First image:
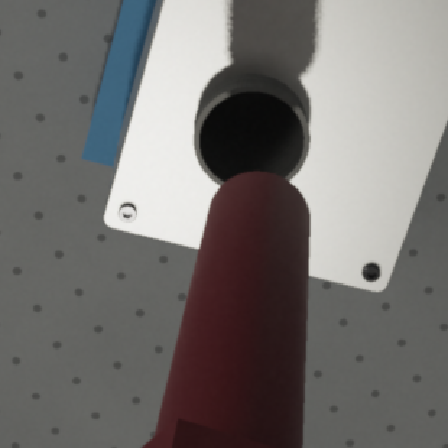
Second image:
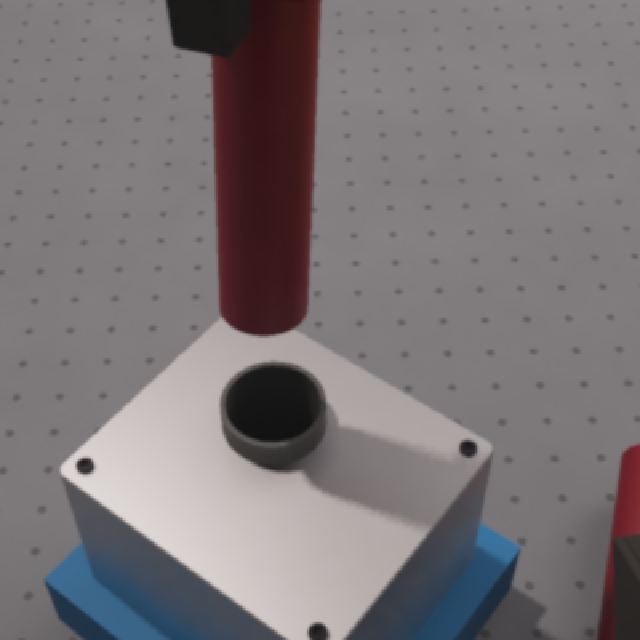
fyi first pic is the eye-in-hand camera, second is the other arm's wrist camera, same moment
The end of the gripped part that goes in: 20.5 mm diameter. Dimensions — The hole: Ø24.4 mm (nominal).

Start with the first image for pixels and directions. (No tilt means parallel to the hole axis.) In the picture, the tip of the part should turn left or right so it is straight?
left

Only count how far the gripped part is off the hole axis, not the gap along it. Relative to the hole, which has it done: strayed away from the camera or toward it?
away
